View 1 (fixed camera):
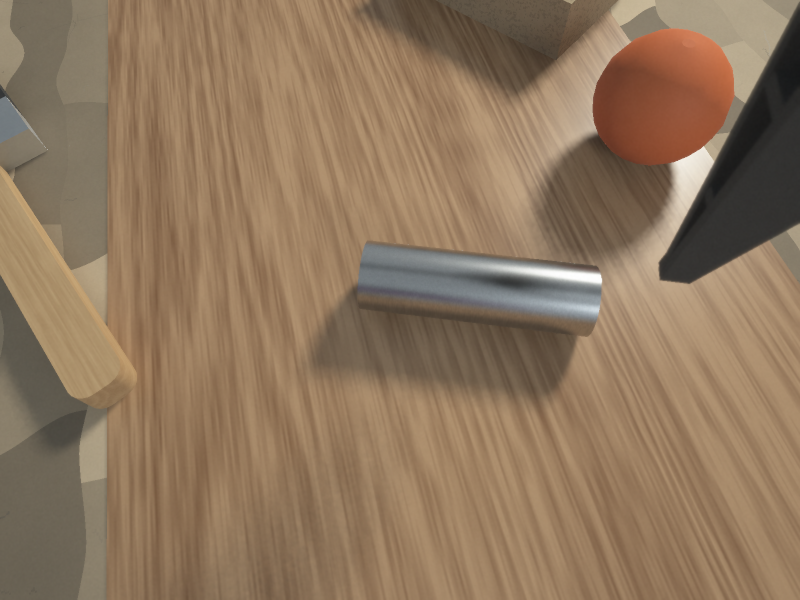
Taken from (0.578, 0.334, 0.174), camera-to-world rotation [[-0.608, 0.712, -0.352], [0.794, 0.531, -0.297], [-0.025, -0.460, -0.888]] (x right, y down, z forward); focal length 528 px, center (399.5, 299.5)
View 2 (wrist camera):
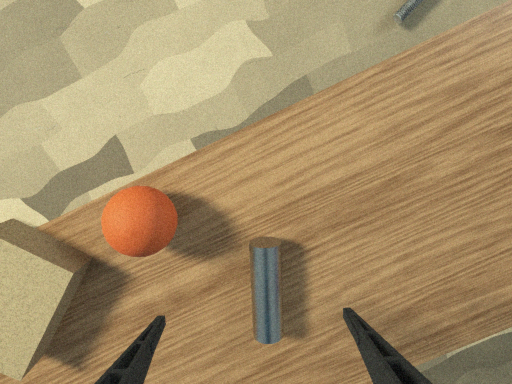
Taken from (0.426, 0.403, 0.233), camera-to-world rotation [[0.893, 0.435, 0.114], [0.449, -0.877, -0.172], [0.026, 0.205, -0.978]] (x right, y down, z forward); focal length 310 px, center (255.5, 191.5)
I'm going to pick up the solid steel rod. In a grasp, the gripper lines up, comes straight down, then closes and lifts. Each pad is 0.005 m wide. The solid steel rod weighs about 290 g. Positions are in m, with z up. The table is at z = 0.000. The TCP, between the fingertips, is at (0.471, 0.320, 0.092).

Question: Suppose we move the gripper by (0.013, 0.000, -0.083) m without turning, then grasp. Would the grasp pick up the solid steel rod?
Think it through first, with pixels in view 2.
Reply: Open fingertips: (208, 261) and (325, 257)
Their height above the table: 0.009 m
Way in: clear.
The fingers overlap it by 0.015 m from their tips.
Width at the pads: 0.024 m
Once gripped, the pads press on it head-on.
Weight: about 290 g
Center of mass: (266, 289), 0.024 m horizontally from the middle of where it's gripped
The pads can hold that.
Answer: Yes
